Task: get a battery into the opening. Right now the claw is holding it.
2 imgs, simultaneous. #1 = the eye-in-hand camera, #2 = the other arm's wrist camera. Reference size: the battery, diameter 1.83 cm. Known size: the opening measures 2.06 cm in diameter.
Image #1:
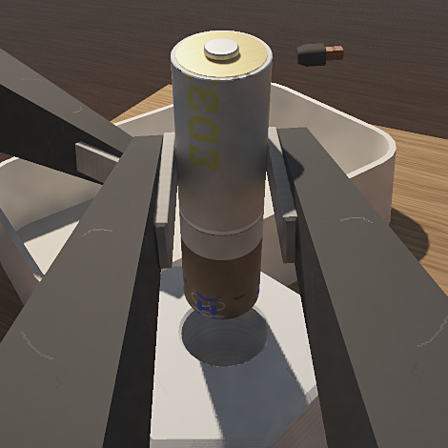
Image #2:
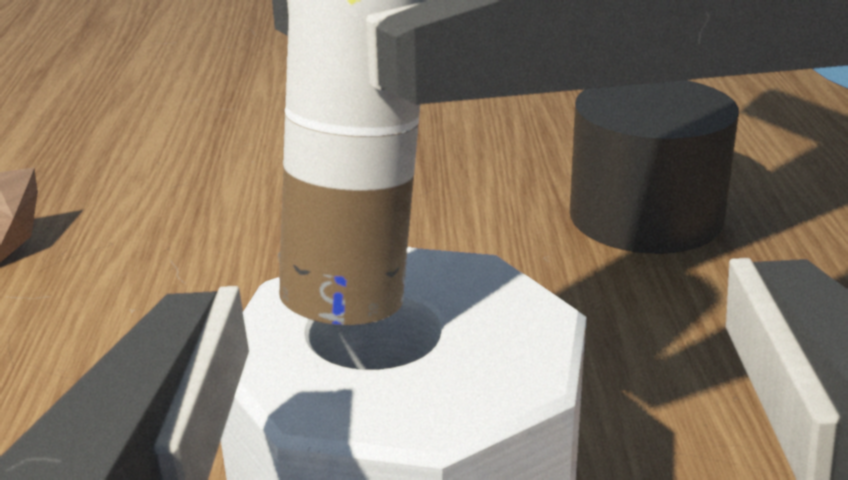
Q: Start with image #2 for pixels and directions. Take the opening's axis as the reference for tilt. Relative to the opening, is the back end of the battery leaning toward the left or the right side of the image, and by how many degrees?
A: Toward the right side, 7 degrees
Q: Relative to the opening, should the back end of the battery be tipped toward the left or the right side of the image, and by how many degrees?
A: Toward the left side, 7 degrees
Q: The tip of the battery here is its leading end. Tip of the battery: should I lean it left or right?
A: Right.
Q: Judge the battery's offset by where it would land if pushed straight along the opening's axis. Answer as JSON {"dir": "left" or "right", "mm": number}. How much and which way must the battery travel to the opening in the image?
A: {"dir": "right", "mm": 4.8}
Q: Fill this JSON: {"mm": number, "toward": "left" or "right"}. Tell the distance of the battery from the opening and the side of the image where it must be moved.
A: {"mm": 4.8, "toward": "right"}
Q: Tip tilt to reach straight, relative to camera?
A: 7° away from the camera.
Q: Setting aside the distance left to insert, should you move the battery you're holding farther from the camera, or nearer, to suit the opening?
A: Farther
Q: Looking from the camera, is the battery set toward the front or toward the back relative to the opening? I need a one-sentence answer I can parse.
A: It is set toward the front.
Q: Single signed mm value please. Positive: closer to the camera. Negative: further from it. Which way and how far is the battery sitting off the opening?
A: 2.9
